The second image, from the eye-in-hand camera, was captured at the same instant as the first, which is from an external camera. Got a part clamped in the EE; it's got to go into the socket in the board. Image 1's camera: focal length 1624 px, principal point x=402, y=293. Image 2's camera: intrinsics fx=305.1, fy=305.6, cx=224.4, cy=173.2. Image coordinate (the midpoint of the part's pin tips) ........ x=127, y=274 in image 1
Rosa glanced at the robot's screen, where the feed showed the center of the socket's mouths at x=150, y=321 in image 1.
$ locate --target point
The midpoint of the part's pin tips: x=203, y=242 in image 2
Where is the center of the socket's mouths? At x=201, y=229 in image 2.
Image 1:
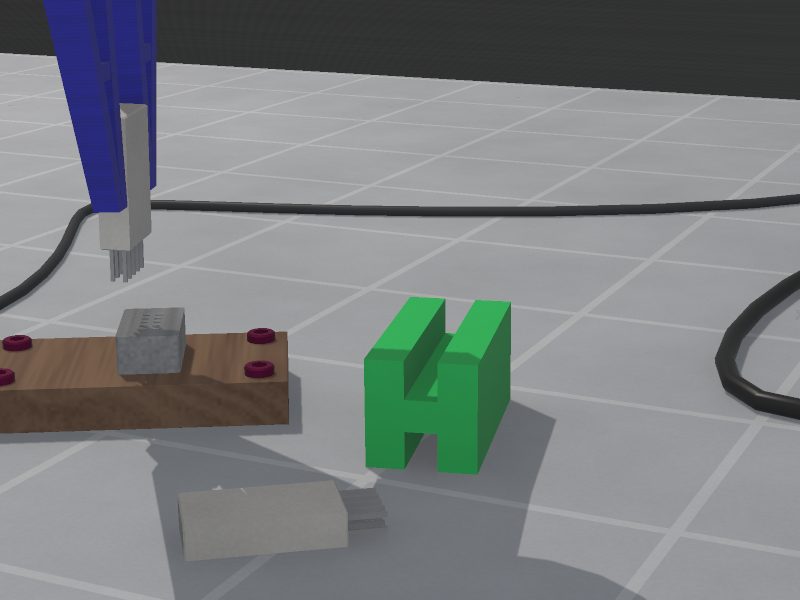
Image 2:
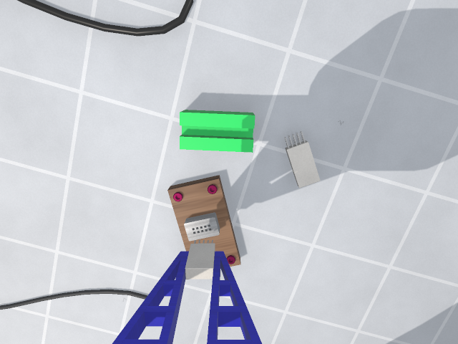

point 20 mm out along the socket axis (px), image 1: x=145, y=225
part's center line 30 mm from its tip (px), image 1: x=121, y=125
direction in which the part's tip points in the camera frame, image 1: [-0.01, 0.95, 0.30]
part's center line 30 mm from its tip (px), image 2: x=199, y=270
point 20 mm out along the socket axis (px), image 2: x=198, y=245
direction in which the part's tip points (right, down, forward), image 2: [0.00, -0.24, 0.97]
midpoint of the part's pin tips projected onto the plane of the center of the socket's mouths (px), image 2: x=205, y=234
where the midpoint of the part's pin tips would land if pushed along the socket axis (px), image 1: x=130, y=324
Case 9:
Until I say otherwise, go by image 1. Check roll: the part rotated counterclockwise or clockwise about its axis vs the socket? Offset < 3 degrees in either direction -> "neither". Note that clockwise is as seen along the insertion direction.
clockwise
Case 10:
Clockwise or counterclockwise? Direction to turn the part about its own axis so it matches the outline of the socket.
counterclockwise
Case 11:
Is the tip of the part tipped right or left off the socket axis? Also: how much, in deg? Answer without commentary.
left, 1 degree
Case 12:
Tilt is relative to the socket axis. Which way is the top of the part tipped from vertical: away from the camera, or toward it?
toward
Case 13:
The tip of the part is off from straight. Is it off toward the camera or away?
away
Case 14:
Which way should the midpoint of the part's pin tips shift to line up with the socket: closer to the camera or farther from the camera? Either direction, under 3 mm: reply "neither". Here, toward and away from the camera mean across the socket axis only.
neither
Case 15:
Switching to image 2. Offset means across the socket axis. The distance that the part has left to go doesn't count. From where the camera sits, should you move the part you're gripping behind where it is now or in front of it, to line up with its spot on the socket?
In front
